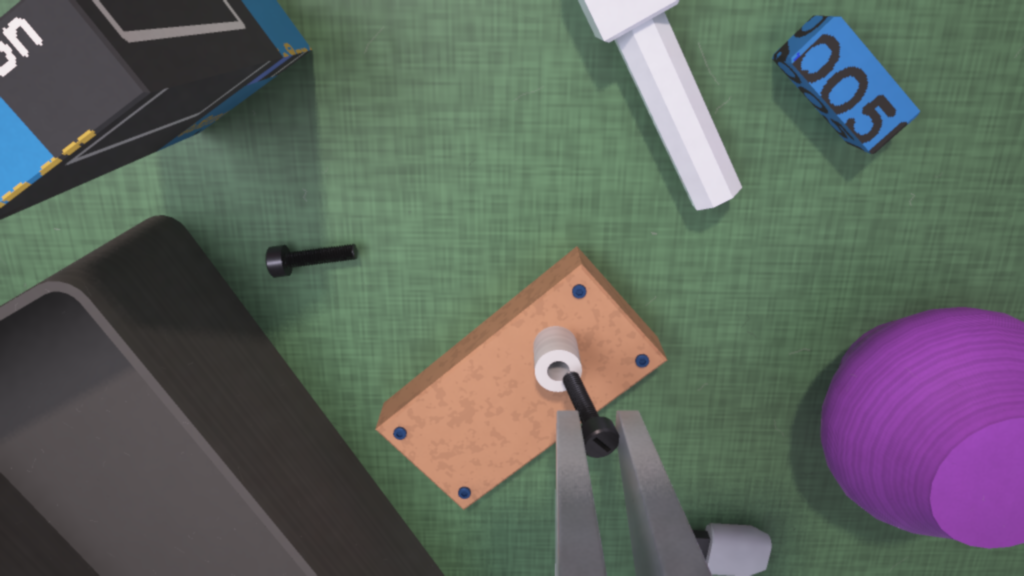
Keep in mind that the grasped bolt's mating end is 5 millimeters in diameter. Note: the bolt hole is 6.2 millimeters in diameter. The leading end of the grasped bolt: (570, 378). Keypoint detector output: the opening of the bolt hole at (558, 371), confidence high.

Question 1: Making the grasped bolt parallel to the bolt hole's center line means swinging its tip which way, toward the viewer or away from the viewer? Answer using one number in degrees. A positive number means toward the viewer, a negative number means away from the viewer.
-13
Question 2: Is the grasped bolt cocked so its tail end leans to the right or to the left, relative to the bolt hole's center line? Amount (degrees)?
Right, 11 degrees
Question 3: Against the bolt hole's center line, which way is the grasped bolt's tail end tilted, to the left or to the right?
Right
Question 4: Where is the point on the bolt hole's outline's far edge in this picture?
(559, 381)
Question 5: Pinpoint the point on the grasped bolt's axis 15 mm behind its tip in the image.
(588, 415)
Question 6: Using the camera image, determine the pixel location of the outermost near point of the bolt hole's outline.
(556, 361)
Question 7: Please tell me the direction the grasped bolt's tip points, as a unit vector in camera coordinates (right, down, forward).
[-0.23, -0.52, 0.82]
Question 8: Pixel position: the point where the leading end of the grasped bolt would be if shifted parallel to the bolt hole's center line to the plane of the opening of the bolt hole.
(569, 371)
